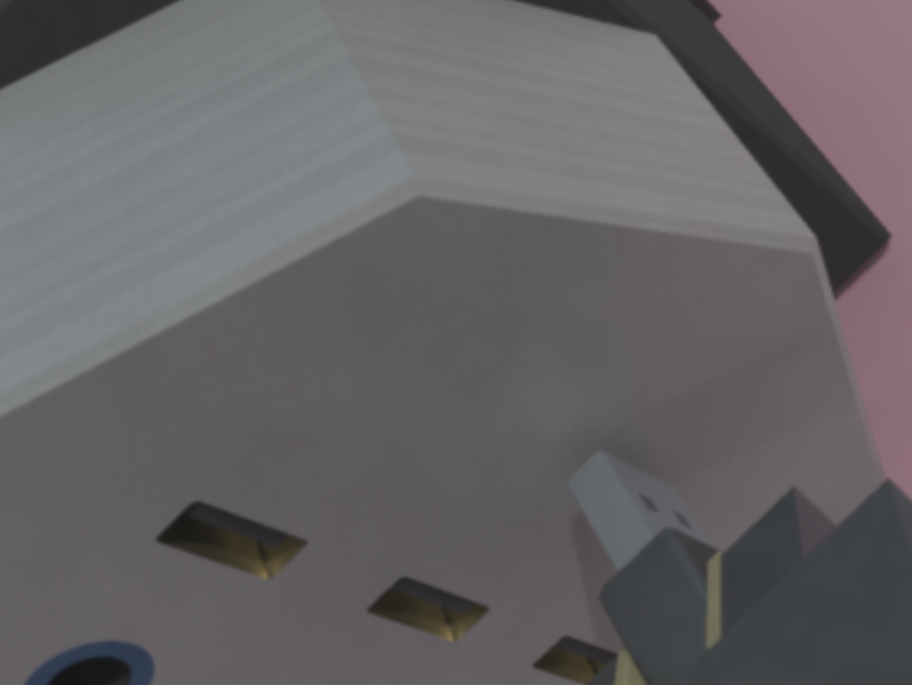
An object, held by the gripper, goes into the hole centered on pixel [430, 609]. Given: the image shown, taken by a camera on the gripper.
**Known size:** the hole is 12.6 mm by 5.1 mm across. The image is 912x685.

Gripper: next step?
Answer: Shift the object 20.6 mm left and 6.2 mm farther from the camera. Then slide it straight in.
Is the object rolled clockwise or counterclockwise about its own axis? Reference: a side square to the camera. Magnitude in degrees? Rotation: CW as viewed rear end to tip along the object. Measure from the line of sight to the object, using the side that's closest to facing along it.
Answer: counterclockwise, 20°
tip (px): (621, 484)
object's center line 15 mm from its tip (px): (694, 605)
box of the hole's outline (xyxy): [363, 575, 492, 642]
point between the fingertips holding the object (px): (725, 649)
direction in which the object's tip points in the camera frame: [-0.47, -0.59, 0.66]
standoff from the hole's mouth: 1.9 mm
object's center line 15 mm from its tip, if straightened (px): (691, 607)
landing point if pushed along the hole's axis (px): (613, 469)
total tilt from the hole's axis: 1°
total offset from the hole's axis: 21.5 mm
